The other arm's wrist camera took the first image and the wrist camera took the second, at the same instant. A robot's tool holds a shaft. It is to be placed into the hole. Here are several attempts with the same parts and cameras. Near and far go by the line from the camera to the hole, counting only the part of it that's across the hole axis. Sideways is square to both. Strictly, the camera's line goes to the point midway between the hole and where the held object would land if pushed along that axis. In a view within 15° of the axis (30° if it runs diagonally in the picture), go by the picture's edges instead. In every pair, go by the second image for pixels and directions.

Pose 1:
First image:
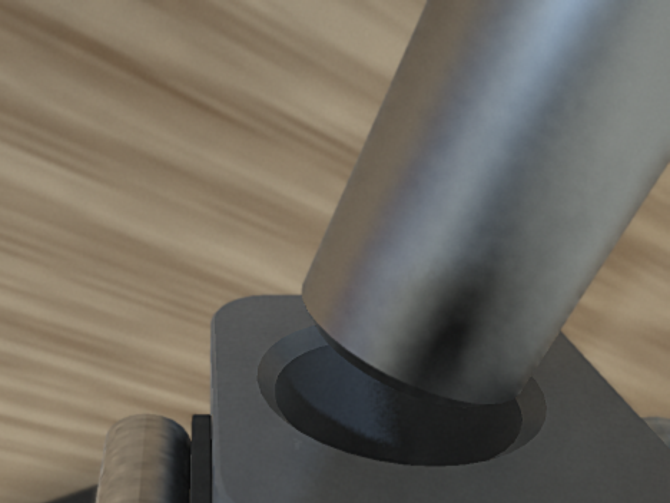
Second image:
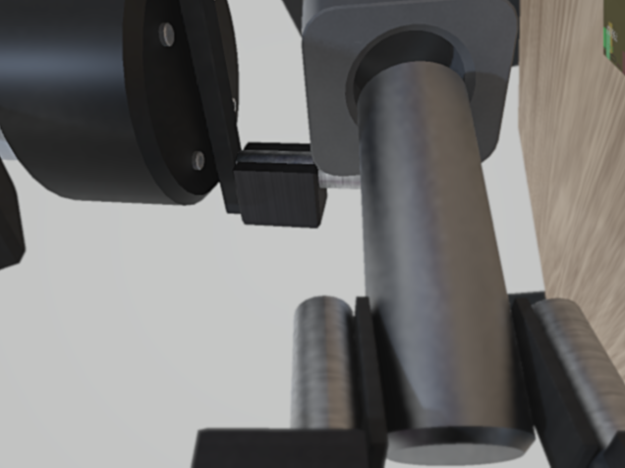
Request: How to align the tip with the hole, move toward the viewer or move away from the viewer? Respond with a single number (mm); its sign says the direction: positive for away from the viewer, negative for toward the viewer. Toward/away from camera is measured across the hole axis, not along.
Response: 0.2
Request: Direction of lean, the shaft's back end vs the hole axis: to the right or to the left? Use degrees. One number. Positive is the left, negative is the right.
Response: 8
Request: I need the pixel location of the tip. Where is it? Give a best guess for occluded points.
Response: (410, 98)
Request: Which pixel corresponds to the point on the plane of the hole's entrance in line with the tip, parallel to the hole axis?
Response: (407, 89)
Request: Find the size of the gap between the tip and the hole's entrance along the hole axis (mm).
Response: 4.6 mm

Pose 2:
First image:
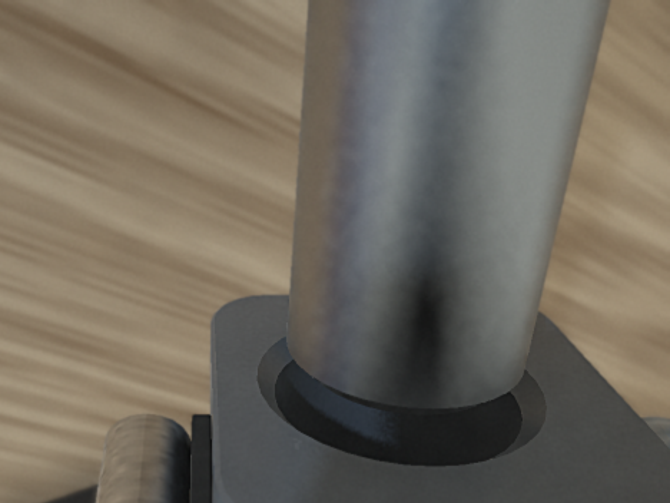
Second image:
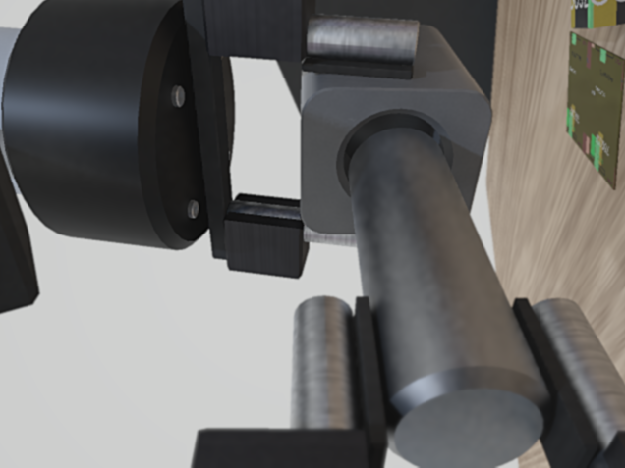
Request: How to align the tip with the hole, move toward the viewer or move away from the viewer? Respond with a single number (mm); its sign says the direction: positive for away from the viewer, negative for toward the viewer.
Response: 0.0
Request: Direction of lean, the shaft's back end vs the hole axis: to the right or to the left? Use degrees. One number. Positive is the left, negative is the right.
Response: 0
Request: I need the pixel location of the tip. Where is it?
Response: (395, 168)
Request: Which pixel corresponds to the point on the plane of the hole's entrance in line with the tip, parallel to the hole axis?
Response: (394, 163)
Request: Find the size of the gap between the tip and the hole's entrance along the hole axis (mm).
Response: 2.4 mm

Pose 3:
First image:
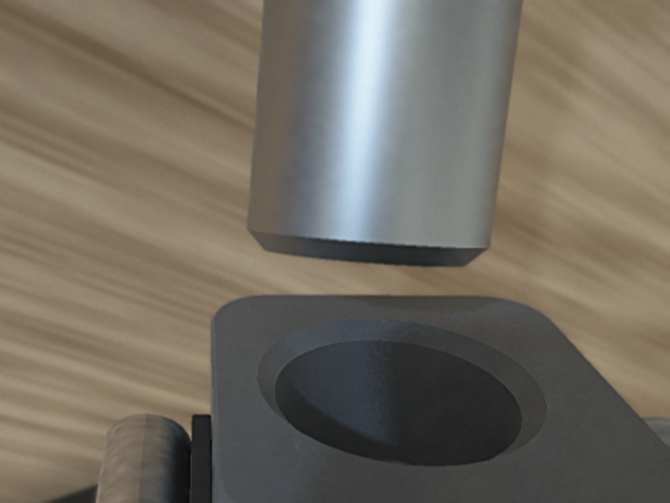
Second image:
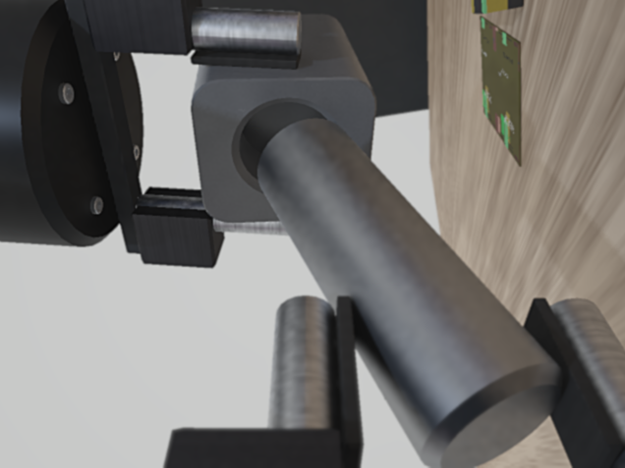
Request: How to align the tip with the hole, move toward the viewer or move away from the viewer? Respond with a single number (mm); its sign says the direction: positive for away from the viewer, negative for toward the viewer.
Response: 4.3
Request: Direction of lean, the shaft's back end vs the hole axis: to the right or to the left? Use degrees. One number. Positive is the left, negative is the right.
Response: -17
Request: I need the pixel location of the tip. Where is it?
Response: (302, 160)
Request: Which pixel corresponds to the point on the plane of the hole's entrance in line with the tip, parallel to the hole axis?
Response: (298, 135)
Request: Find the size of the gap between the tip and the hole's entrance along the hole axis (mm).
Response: 13.3 mm

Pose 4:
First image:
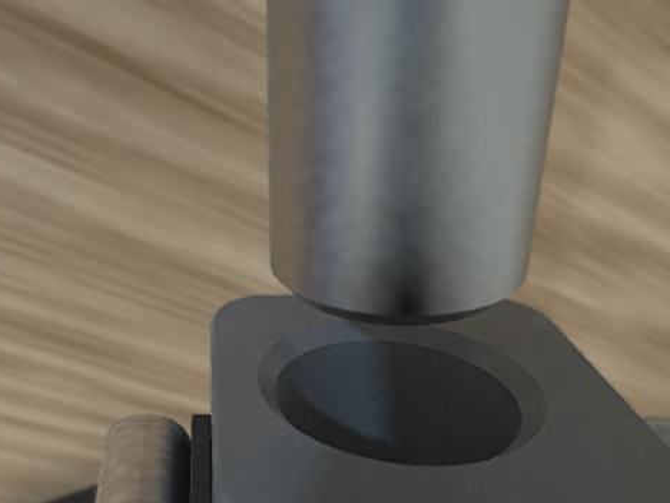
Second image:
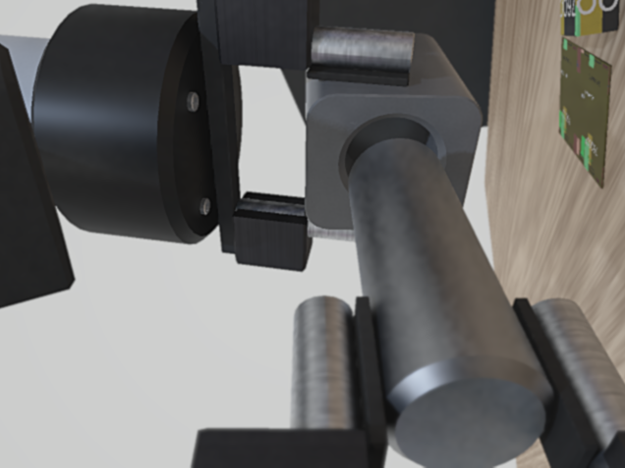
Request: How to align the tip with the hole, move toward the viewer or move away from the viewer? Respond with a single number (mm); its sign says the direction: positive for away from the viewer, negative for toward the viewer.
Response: 2.5
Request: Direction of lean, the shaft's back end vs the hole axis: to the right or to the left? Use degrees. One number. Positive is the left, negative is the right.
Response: -1
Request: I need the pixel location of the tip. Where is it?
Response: (394, 179)
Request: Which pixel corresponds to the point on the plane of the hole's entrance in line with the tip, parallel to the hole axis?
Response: (388, 156)
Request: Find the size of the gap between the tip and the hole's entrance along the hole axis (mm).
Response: 12.5 mm

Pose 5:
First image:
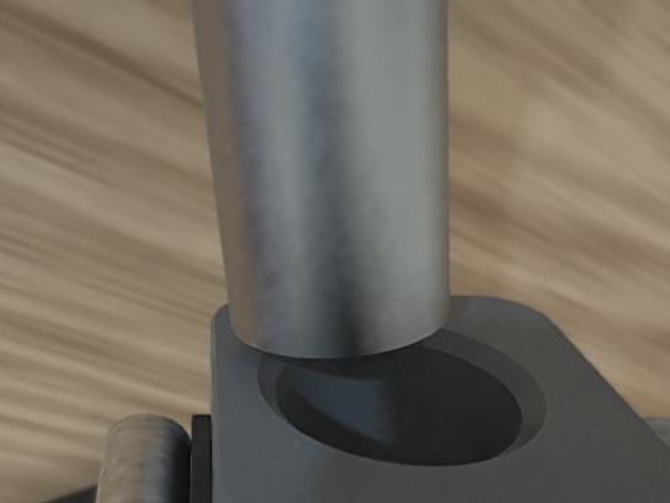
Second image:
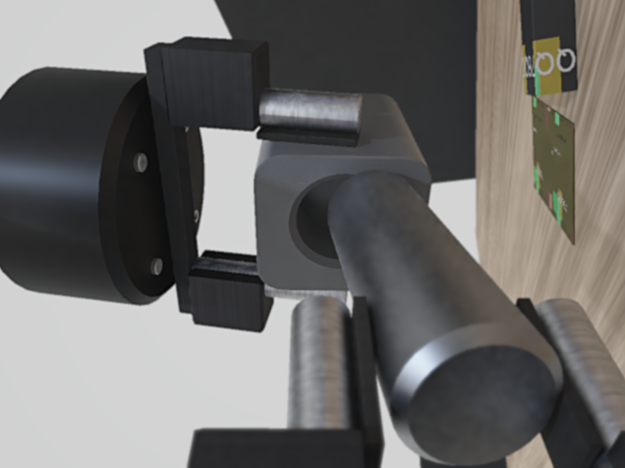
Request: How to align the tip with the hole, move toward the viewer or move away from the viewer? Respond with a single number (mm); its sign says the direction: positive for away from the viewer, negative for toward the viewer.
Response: 3.9
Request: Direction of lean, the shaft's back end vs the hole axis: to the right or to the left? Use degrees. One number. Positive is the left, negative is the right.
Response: -6
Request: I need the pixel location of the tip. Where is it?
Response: (371, 211)
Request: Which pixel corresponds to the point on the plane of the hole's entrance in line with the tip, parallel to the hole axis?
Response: (370, 207)
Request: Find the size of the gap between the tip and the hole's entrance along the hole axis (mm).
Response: 2.7 mm
